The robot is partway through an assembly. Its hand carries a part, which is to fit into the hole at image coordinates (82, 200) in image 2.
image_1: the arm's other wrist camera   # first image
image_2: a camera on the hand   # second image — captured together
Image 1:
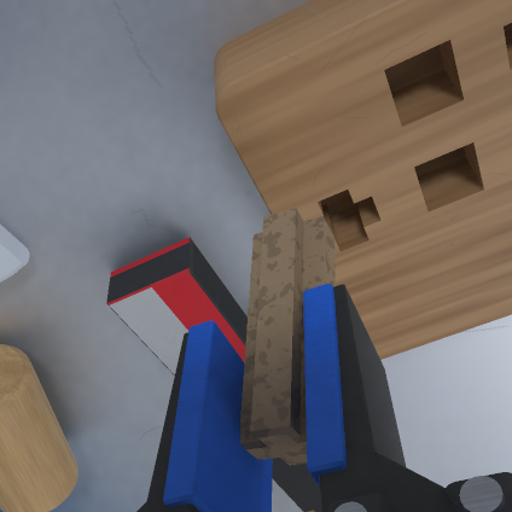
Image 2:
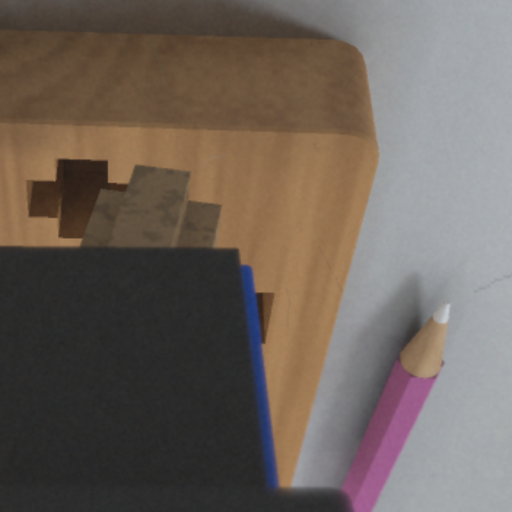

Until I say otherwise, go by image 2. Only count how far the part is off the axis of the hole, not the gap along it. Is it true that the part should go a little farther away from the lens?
Yes
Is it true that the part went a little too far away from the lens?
No
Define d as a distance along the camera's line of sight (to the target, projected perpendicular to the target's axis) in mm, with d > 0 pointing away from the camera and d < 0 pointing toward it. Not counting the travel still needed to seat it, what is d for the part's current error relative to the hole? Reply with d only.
-9.6
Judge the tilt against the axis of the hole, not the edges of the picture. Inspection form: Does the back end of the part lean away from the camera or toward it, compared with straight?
The back end leans 11.3° toward the camera.
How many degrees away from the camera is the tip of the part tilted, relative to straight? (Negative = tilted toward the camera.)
11.3°
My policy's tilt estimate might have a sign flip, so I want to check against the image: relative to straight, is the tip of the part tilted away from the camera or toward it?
The tip is tilted away from the camera.
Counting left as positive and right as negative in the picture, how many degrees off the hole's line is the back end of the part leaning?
8.9°
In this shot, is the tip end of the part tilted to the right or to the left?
It's tilted to the right.
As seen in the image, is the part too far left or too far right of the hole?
Too far right
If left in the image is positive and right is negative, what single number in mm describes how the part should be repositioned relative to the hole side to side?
+10.7 mm
